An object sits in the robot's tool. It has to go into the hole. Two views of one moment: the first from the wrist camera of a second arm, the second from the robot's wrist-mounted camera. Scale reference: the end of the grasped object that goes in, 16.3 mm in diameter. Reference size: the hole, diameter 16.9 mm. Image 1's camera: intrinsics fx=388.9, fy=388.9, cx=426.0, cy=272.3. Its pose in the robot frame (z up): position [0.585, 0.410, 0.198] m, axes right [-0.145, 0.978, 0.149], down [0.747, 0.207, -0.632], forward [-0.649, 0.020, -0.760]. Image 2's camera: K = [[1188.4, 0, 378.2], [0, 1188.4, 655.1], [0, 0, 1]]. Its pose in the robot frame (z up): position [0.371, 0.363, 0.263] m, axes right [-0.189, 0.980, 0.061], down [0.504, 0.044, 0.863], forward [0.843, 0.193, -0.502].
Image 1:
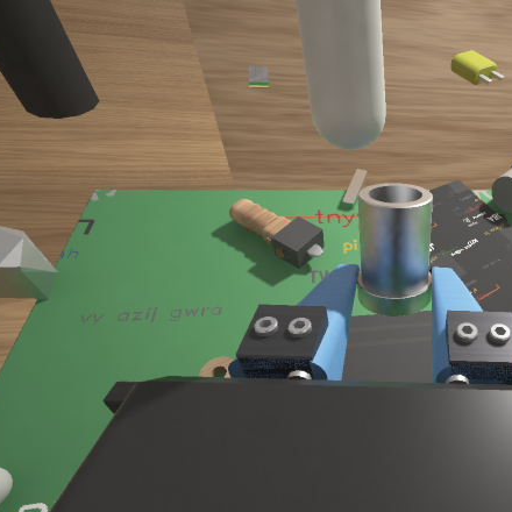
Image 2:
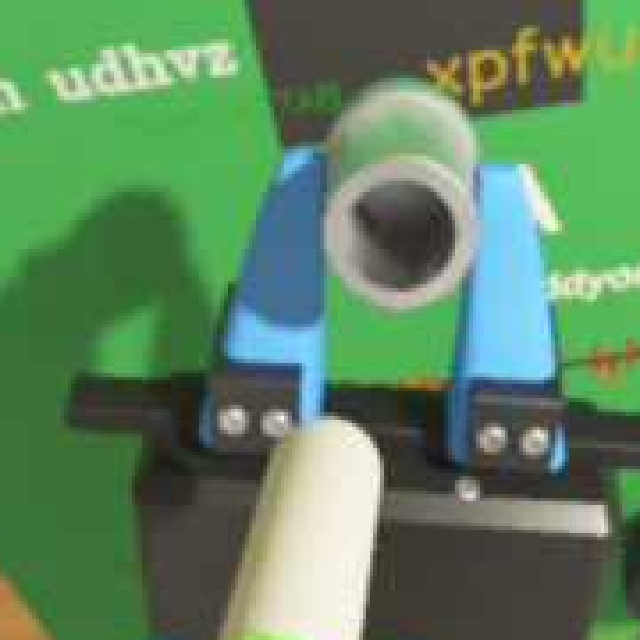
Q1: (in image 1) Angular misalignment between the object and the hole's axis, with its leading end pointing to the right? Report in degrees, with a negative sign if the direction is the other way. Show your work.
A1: Leading end at (352, 148)
20 mm back along its center line: (342, 48)
If it were straight, that would be at (347, 48)
The difference has a component of 4.6 px to the left
At about 4.98 px/mm, that's 4.6 / 4.98 = 0.9 mm
Its rear end leans asin(0.9 / 20) = 3° that way, so its leading end points to the right
Answer: 3

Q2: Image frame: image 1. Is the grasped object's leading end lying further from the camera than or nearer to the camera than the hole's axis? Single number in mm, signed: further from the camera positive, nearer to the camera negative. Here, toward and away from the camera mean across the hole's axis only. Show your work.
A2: Image 1: leading end at (352, 148), hole at (395, 193)
Image 2: leading end at (330, 447), hole at (400, 236)
Let g be the gap along the axis, d the offset away from image 1's camera, and s the offset to the right in image 1
s ≈ -11.1 mm
In image 1 it looks 10.0 mm out along the axis: 0.95 g + 0.32 d + 0.01 s = 10.0
In image 2 it looks 30.4 mm out along the axis: 0.34 g - 0.94 d - 0.06 s = 30.4
Solving: g = 19.0 mm, d = -24.8 mm
Answer: -24.8
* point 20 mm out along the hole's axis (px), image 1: (395, 126)
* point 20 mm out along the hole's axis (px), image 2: (398, 288)
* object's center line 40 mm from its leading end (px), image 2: (298, 603)
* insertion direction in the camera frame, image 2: [0.02, -0.63, 0.78]
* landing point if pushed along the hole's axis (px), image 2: (337, 390)
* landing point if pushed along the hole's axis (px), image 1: (356, 225)

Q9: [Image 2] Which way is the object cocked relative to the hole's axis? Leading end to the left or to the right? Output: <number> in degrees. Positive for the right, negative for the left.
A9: 3

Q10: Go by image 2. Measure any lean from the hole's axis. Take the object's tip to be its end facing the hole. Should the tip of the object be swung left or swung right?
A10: It should be swung left.
